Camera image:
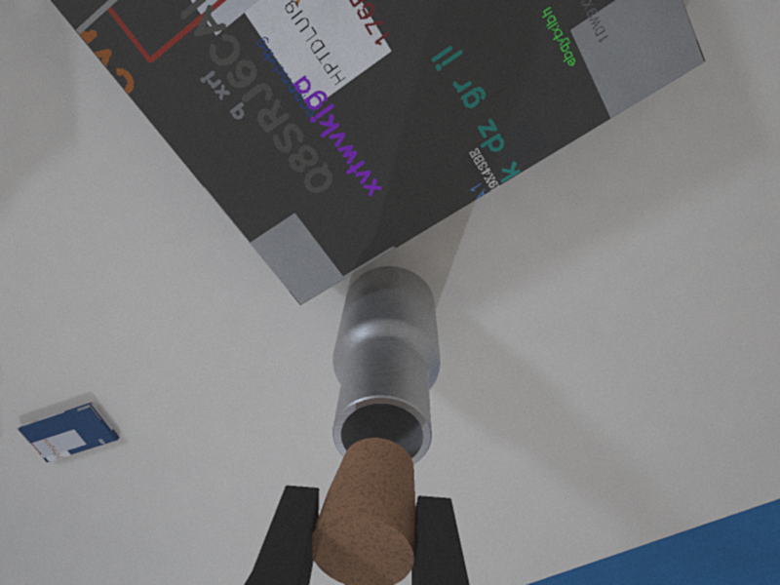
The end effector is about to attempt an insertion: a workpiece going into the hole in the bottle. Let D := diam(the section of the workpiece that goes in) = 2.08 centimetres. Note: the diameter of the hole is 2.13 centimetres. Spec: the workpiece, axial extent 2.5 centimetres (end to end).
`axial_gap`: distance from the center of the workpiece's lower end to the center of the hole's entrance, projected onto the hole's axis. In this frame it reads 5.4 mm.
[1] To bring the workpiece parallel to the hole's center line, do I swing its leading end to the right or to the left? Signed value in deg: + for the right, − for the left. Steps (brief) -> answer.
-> Leading end at (378, 465)
20 mm back along its center line: (365, 532)
If it were straight, that would be at (374, 533)
The difference has a component of 8.8 px to the left
At about 4.59 px/mm, that's 8.8 / 4.59 = 1.9 mm
Its back end leans asin(1.9 / 20) = 5° that way, so its leading end points to the right
=> -5

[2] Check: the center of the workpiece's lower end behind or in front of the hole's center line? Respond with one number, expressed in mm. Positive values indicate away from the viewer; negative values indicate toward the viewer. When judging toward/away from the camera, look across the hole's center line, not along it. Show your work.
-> Leading end at (378, 465), hole at (382, 436)
Gap along the axis ≈ 5.4 mm
Pushed straight in, it lands at (379, 450)
Its miss has a component of 14.0 px away from the viewer
Scale that way ≈ 2.97 px/mm
Offset = 14.0 / 2.97 = 4.7 mm
=> 4.7
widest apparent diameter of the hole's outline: 83 px
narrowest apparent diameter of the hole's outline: 64 px
